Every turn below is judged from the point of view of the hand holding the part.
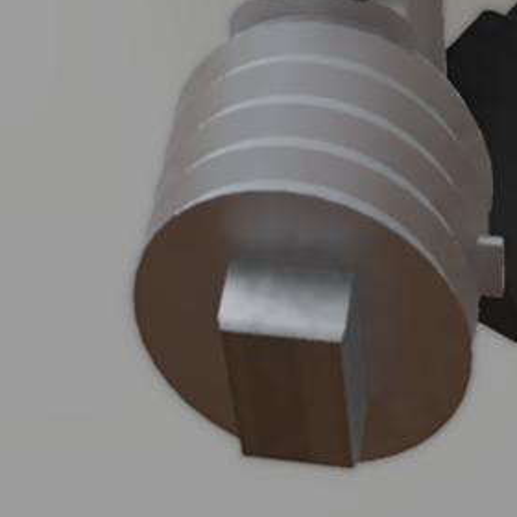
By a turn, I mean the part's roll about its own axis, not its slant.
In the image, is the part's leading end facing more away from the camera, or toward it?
Toward
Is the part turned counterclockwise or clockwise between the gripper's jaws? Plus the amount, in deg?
16° counterclockwise
